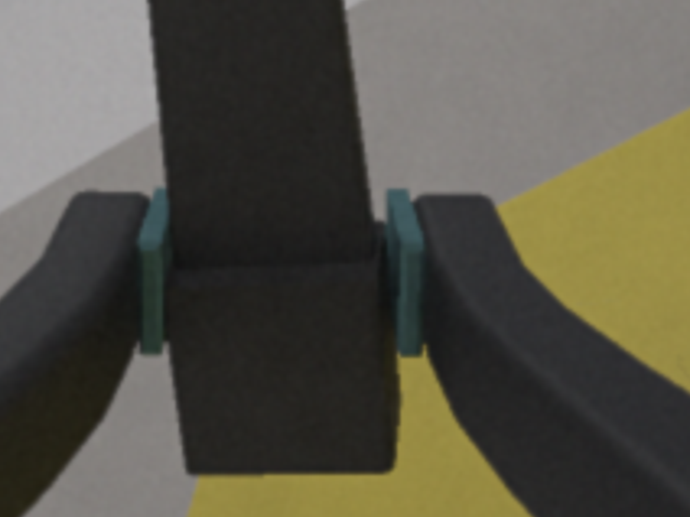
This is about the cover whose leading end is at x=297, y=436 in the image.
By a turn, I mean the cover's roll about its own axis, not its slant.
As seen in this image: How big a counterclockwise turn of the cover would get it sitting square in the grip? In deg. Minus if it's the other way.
8
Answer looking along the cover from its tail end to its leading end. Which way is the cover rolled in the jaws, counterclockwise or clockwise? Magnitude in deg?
8° clockwise
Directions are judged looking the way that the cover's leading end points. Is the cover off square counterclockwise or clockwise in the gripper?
Clockwise
